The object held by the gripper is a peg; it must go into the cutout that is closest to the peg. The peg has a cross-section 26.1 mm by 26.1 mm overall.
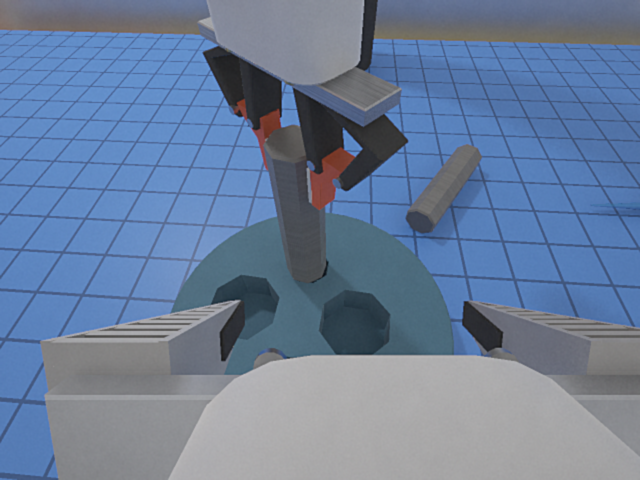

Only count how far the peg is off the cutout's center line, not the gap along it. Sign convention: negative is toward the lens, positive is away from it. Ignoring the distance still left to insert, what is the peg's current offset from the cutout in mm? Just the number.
-1.9
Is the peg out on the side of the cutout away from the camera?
No
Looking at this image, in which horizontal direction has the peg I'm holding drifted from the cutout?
To the left.
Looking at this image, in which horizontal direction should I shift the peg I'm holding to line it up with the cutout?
To the right.
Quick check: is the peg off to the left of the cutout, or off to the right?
It's off to the left.
